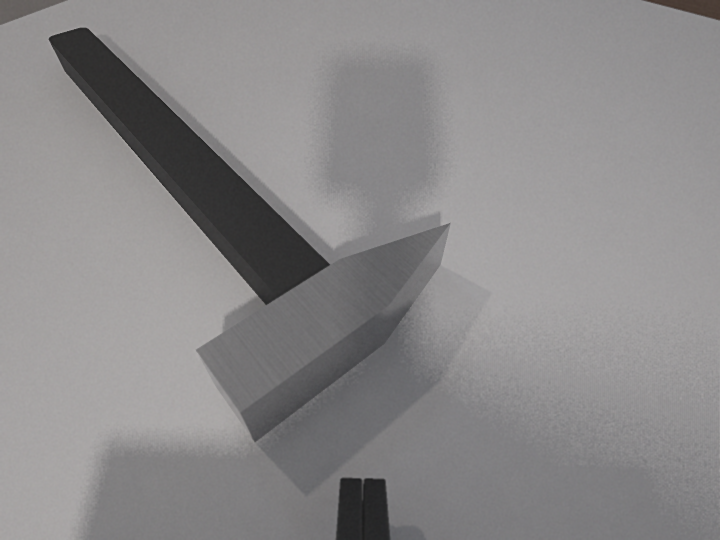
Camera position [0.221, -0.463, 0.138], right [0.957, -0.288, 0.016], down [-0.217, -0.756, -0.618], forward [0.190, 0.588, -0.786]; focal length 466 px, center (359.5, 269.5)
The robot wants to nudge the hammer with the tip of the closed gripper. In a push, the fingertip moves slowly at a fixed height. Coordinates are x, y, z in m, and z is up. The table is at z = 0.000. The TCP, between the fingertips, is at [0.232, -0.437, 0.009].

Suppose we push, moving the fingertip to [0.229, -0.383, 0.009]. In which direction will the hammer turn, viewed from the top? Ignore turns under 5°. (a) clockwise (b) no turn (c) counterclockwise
b

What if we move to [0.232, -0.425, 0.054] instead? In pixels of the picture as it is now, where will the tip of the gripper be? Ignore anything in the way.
[348, 374]

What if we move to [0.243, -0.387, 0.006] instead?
[348, 328]

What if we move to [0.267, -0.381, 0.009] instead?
[414, 290]
